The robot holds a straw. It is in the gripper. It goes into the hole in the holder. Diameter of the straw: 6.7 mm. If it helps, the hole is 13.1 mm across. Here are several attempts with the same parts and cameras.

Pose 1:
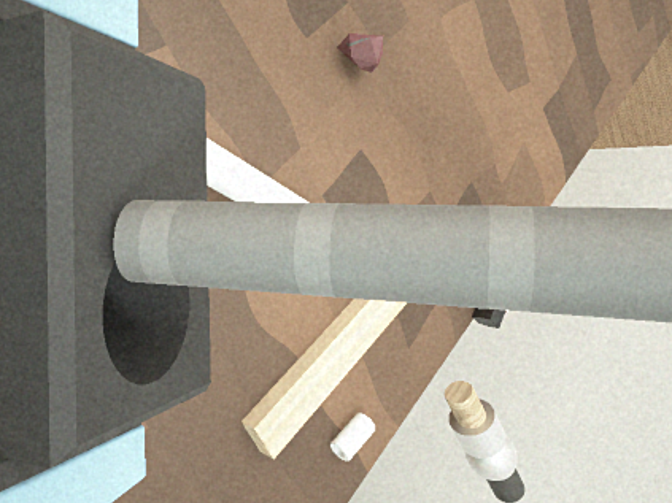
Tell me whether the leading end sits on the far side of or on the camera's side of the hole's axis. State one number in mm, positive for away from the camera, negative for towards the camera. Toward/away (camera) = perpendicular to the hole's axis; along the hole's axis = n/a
-4
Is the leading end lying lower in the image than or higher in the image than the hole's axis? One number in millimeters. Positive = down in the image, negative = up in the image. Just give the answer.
-6
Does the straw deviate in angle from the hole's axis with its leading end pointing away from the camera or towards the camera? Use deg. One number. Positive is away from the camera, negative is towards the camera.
-6
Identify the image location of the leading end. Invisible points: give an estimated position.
(136, 240)
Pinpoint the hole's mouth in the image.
(150, 308)

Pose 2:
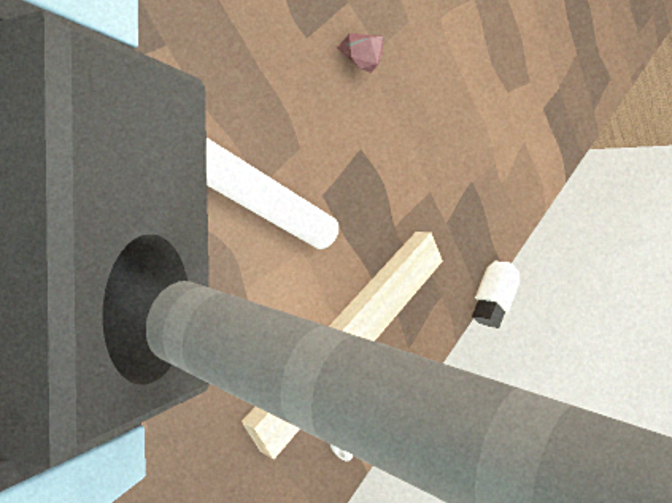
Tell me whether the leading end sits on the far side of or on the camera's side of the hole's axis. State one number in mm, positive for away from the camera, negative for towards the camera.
-1
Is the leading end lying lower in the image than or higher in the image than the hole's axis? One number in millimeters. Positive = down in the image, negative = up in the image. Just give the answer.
1
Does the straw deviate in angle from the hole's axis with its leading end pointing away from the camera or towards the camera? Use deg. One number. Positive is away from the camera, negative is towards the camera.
18
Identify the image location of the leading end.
(179, 321)
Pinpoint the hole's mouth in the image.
(150, 308)

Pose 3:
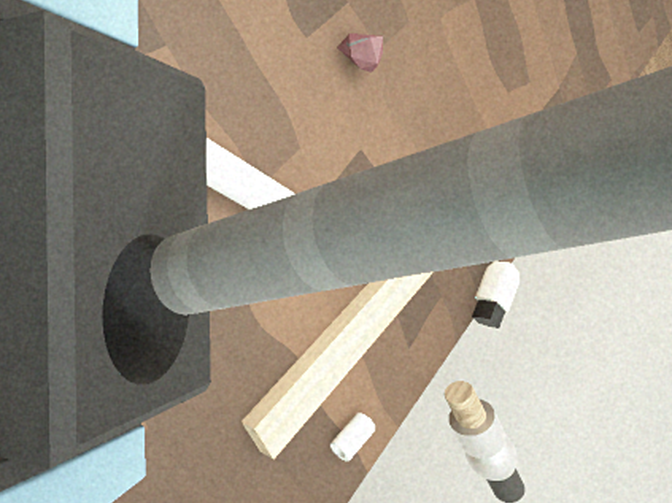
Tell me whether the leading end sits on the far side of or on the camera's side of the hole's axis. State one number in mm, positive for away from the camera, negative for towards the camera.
-1
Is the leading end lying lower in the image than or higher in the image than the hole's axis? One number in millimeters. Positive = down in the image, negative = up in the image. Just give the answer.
-3
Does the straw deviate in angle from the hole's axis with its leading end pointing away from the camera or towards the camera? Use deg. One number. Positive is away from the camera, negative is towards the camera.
20
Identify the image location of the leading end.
(183, 274)
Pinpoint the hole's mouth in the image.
(150, 308)

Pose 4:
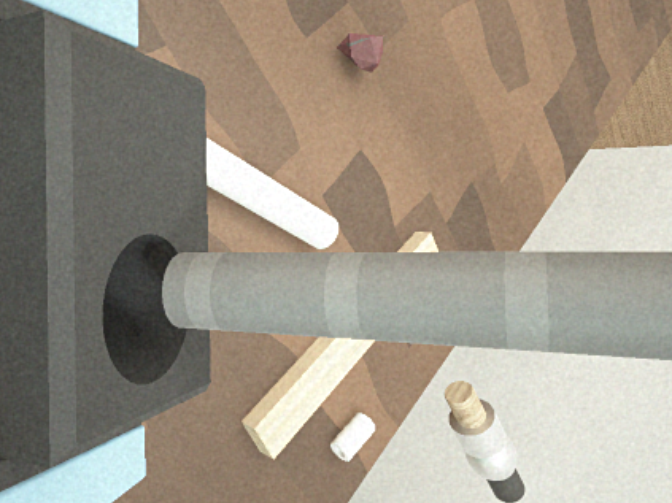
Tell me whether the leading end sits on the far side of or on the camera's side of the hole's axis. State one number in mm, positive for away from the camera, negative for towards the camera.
2
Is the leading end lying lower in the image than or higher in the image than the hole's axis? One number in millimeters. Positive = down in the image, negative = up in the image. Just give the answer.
-2
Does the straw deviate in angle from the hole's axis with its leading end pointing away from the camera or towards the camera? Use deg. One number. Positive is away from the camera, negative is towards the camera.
0
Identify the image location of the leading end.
(183, 289)
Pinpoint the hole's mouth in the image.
(150, 308)

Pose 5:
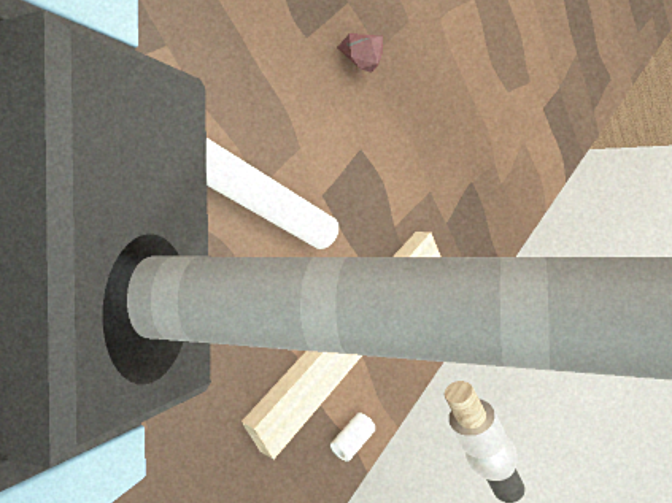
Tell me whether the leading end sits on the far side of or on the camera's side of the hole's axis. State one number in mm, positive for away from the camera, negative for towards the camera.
-2
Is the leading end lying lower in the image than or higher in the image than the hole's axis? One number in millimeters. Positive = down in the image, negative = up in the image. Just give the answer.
-1
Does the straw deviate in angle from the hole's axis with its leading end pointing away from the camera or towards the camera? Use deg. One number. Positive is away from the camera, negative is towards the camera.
0
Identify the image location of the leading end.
(152, 297)
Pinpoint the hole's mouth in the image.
(150, 308)

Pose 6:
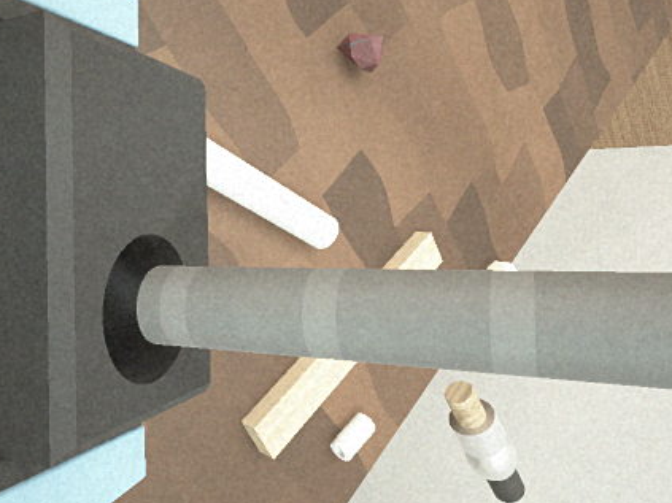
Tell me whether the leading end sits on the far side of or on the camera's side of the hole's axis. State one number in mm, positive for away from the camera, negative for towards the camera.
0
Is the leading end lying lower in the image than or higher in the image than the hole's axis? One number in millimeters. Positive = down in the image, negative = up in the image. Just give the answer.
0
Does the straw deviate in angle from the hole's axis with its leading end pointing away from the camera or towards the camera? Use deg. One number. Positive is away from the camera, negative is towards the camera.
0
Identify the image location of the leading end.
(160, 304)
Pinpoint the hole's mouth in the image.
(150, 308)

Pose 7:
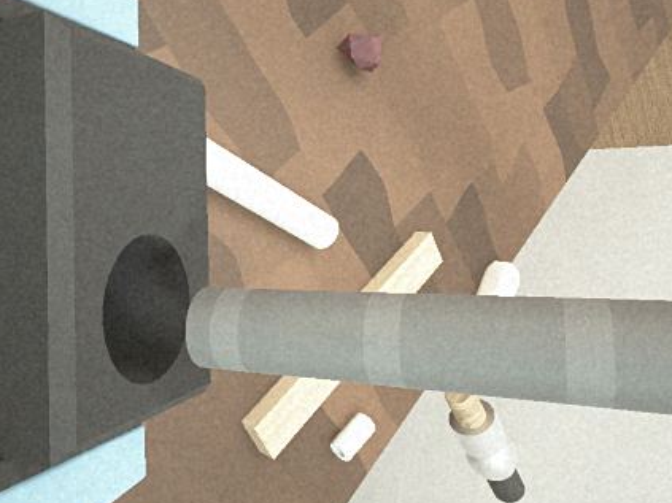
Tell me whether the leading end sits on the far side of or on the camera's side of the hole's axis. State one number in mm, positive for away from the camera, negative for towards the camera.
1
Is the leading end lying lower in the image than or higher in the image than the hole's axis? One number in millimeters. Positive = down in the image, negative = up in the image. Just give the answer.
1
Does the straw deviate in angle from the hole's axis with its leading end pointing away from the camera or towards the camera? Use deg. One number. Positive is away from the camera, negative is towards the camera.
0
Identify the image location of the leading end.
(206, 326)
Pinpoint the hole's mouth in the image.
(150, 308)

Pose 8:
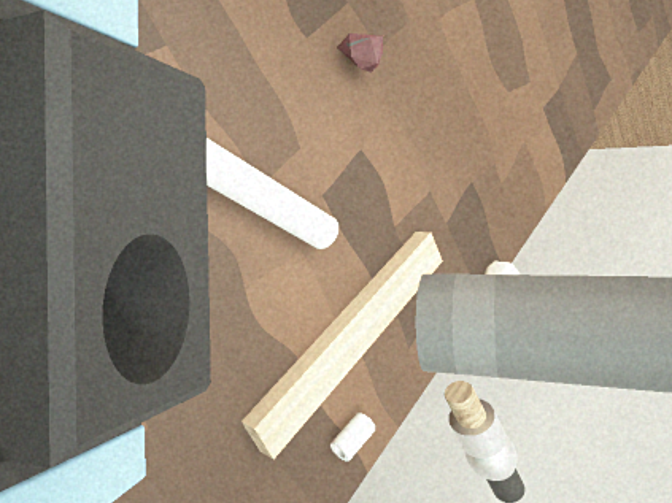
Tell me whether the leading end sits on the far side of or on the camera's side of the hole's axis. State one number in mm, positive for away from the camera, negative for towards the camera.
0
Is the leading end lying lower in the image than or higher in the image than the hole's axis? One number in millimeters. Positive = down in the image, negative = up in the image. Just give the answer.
0
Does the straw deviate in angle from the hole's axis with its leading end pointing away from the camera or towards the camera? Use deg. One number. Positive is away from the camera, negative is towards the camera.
0
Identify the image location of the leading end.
(424, 321)
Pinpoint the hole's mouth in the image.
(150, 308)
